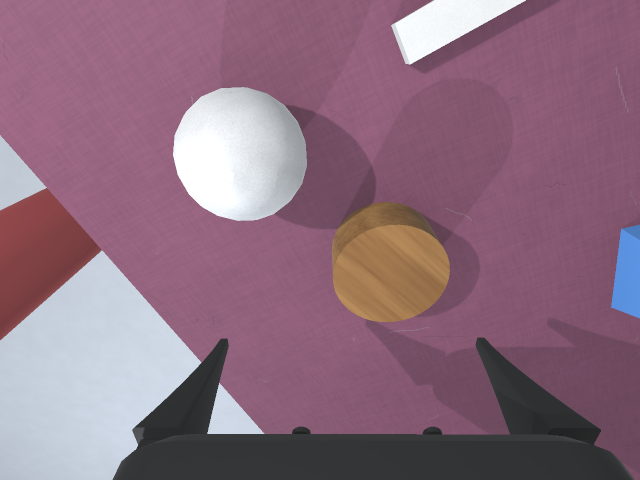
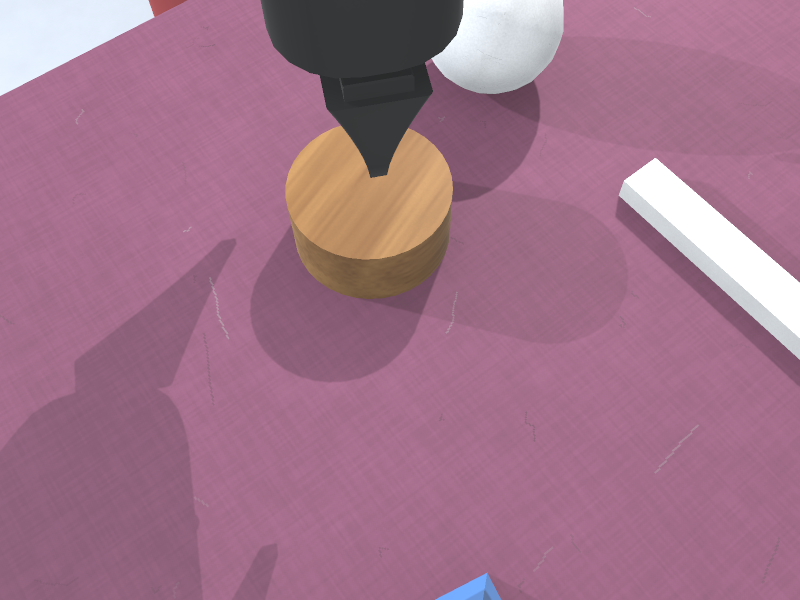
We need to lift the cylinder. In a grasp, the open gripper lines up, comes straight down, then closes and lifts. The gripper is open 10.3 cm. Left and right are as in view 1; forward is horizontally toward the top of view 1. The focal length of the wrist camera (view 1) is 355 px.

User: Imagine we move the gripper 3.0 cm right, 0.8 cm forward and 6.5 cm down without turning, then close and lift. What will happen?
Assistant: It's held firmly, and lifts cleanly.
